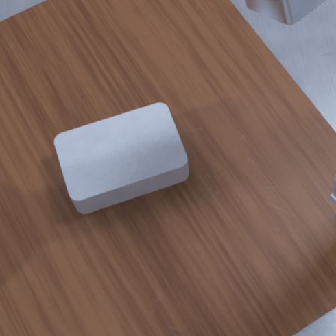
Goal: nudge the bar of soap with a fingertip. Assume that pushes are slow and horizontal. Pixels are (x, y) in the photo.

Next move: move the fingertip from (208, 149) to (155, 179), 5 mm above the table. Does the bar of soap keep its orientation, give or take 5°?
No.
